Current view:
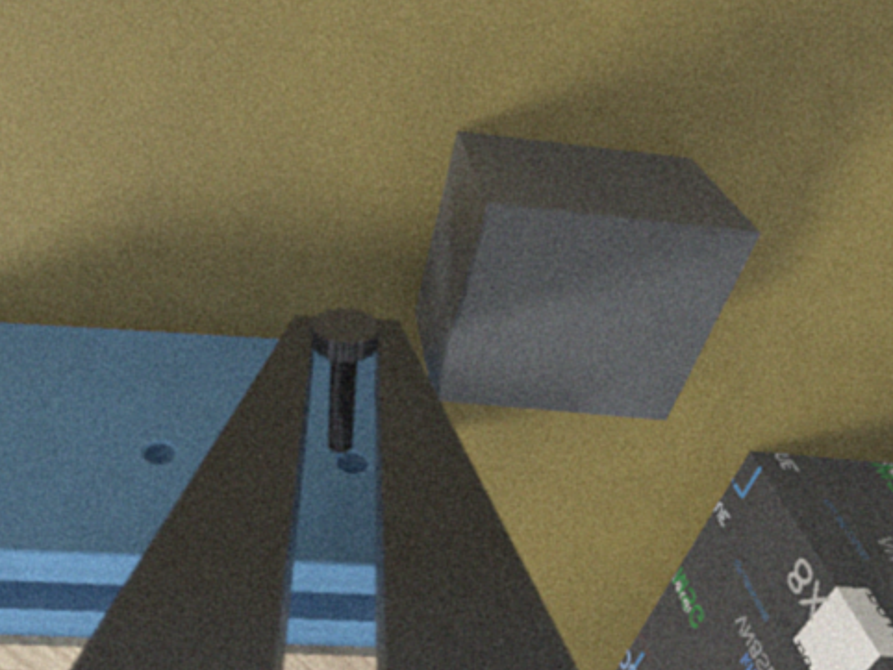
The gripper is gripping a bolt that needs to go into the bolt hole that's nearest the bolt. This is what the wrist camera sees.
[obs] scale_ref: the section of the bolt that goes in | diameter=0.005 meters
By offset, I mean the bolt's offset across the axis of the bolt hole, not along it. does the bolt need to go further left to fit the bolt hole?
no
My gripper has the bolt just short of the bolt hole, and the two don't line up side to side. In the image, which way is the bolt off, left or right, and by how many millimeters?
Left, 2.9 mm
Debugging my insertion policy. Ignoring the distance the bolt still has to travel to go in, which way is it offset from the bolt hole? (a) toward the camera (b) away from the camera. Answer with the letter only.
a
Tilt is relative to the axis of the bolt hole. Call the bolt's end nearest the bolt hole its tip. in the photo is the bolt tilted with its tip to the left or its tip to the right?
right
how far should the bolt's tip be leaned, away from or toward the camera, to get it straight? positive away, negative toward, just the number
+2°
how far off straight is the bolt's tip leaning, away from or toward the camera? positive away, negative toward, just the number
-2°
